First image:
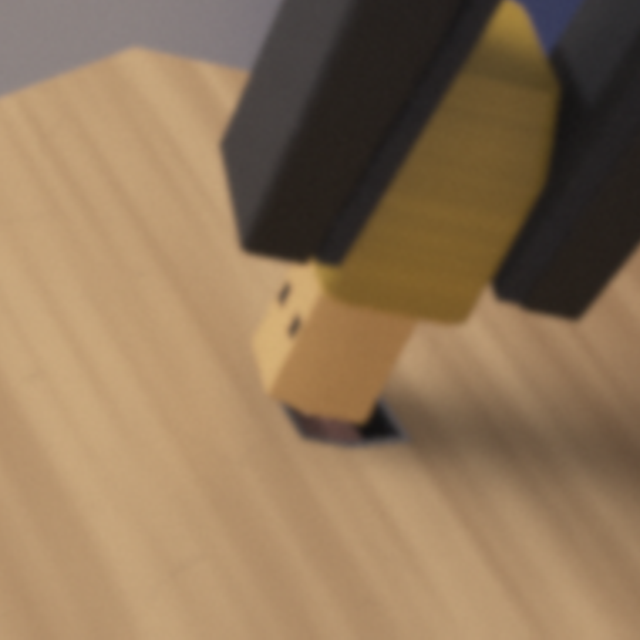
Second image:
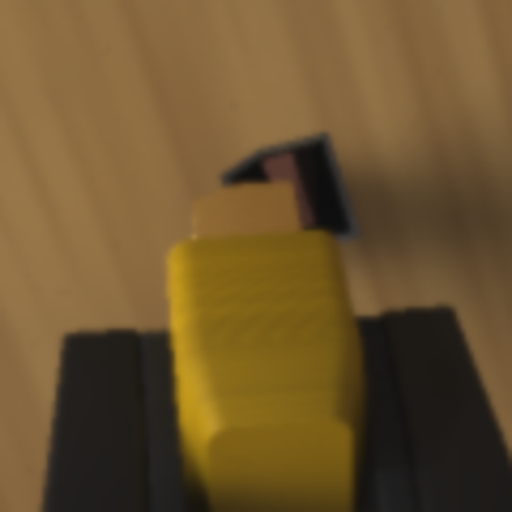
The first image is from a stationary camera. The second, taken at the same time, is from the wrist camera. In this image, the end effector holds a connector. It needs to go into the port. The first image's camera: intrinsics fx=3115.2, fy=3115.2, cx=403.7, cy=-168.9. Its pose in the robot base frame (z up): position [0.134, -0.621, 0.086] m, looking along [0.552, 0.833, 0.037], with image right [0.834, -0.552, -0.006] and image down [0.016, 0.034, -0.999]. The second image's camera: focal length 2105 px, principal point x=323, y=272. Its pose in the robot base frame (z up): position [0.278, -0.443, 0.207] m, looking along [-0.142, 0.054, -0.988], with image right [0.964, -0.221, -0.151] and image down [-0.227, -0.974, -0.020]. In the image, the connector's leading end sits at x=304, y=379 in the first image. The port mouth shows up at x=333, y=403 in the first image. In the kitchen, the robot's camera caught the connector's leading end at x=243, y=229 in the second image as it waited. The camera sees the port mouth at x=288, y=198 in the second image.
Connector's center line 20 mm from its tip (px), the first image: x=419, y=162
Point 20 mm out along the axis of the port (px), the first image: x=420, y=185
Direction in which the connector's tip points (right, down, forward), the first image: [-0.41, 0.82, 0.41]
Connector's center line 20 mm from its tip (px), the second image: x=266, y=390
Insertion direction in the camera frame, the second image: [0.00, -0.54, 0.84]
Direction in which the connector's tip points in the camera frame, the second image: [-0.11, -0.54, 0.83]
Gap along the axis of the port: 0.27 cm
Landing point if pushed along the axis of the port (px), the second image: x=244, y=210
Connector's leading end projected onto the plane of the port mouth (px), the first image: x=292, y=408
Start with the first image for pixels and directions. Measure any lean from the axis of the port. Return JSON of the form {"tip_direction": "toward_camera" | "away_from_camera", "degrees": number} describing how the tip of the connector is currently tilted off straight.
{"tip_direction": "toward_camera", "degrees": 3}
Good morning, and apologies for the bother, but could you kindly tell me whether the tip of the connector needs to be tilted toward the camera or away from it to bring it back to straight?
Away
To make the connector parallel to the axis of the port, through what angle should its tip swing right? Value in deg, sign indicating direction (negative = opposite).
5
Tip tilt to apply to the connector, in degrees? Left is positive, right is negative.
-5°
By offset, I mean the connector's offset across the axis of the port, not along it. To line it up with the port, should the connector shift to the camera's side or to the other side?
the other side
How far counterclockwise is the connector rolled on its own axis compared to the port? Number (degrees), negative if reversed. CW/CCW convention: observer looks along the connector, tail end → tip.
-15
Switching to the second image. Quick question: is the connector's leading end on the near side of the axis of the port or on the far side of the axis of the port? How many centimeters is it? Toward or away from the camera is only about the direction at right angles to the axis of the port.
0.12 cm to the far side
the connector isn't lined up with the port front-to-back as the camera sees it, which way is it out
back, away from the camera
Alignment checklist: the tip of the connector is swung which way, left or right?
left
